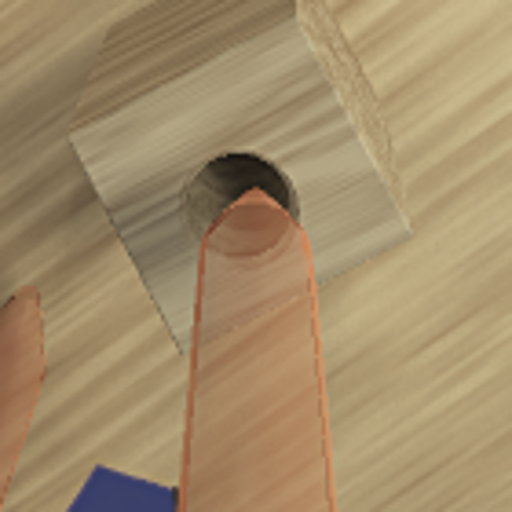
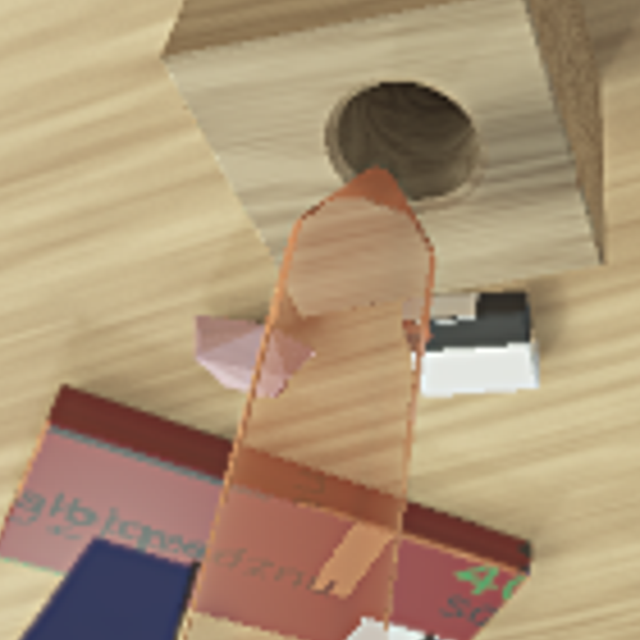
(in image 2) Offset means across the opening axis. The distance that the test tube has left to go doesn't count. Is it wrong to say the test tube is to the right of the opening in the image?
Yes

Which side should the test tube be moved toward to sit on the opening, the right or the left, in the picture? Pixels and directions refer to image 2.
right

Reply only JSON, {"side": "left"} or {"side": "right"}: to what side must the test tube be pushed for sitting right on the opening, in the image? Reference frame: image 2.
{"side": "right"}

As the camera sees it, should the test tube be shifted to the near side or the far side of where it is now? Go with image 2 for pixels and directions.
the near side

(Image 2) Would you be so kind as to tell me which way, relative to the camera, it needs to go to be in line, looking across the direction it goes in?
Toward the camera
